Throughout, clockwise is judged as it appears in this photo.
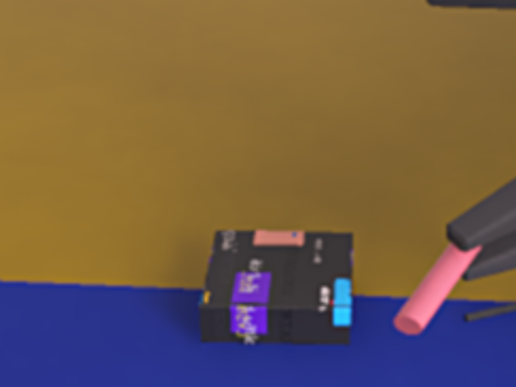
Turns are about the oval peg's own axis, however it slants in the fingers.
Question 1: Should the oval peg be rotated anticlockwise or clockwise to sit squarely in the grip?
Clockwise
